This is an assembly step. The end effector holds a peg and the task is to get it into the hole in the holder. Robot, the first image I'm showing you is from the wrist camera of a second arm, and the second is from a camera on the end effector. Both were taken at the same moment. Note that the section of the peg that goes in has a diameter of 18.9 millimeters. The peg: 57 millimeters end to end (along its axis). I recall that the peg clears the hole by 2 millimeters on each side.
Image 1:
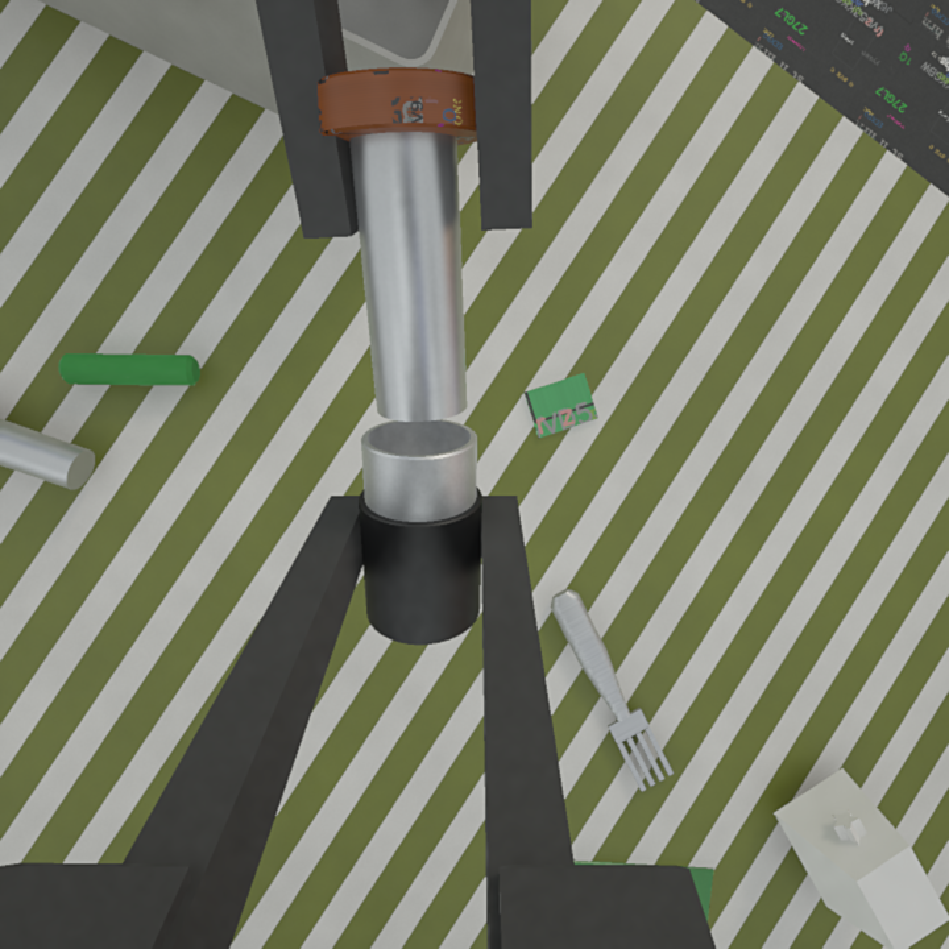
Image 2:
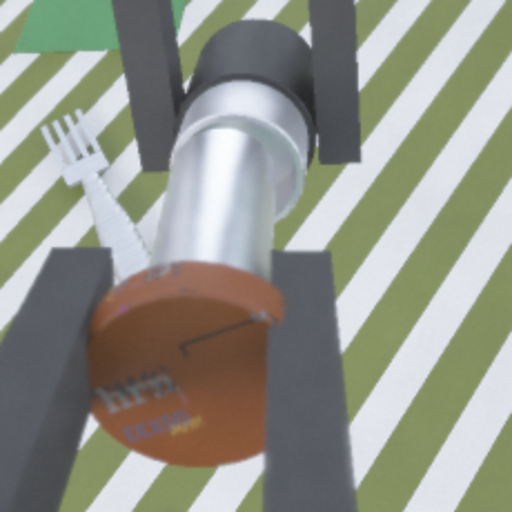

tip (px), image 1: [422, 407]
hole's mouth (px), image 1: [419, 435]
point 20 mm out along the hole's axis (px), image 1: [417, 345]
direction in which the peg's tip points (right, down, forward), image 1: [0.03, 0.92, 0.40]
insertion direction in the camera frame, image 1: [-0.02, 0.91, 0.41]
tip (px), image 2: [223, 175]
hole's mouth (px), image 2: [237, 175]
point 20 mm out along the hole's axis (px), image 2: [224, 230]
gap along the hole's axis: 7.9 mm
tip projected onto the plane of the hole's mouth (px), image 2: [228, 155]
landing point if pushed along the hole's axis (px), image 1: [423, 442]
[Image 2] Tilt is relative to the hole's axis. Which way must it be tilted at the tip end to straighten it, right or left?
right
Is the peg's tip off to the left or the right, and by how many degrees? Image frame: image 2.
The left, 3°
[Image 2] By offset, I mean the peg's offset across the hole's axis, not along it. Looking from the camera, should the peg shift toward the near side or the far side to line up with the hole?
Far side
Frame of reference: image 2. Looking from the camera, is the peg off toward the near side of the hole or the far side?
Near side
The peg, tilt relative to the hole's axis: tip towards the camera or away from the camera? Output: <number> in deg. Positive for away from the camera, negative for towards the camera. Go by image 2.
0
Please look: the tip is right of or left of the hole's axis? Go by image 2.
left
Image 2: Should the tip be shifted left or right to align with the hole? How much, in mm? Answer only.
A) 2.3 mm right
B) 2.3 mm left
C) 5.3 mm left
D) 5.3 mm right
A
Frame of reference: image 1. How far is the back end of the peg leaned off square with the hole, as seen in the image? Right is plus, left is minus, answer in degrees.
-3°
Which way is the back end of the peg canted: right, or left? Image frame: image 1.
It's canted left.
